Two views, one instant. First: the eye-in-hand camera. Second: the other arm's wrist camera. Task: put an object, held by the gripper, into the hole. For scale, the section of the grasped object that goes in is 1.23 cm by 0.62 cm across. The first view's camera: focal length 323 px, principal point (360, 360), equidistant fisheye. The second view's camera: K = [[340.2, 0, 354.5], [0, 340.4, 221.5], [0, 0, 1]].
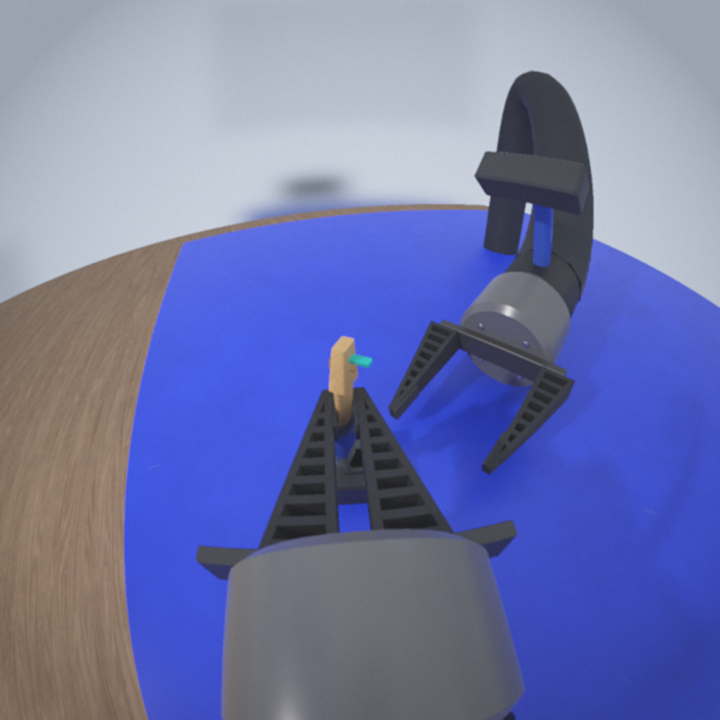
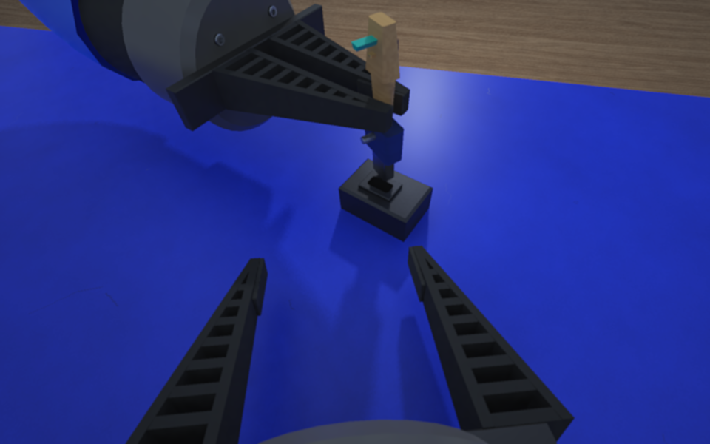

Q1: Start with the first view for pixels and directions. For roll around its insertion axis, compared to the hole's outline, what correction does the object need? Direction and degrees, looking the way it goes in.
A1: Counterclockwise 26°

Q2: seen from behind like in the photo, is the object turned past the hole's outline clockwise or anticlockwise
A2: clockwise

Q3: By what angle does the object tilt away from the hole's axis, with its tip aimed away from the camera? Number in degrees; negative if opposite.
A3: 1

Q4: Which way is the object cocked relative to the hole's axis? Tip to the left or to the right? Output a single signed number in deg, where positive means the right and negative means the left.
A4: -1

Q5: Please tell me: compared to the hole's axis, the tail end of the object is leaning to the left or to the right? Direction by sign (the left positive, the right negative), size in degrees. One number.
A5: -1

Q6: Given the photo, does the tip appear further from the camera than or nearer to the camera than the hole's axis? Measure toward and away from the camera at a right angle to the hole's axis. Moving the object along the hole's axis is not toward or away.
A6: nearer

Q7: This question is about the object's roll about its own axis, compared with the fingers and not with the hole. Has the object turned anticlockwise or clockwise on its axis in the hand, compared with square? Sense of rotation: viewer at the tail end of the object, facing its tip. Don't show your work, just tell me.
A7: clockwise

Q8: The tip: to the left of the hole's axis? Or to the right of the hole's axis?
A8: left

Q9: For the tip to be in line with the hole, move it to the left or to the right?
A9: right

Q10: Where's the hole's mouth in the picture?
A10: (356, 458)

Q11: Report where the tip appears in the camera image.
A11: (346, 458)

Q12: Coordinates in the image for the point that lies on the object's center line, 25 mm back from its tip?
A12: (345, 428)

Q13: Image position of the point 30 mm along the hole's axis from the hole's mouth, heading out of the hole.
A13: (355, 421)

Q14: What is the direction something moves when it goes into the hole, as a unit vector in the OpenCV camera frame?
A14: [0.01, 0.80, 0.59]

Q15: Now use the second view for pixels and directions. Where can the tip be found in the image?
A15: (383, 172)

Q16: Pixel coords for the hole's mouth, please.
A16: (380, 184)

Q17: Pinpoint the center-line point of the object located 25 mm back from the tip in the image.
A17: (383, 133)

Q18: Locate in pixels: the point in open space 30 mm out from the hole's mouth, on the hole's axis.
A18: (381, 137)

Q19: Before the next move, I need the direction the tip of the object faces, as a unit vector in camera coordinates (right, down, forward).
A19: [0.07, 0.59, 0.80]

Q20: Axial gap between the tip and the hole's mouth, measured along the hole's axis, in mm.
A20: 3 mm

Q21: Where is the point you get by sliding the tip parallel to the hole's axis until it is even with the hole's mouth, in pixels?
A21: (383, 176)

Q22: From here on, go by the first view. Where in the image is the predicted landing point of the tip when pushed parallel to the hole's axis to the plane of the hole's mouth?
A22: (346, 461)
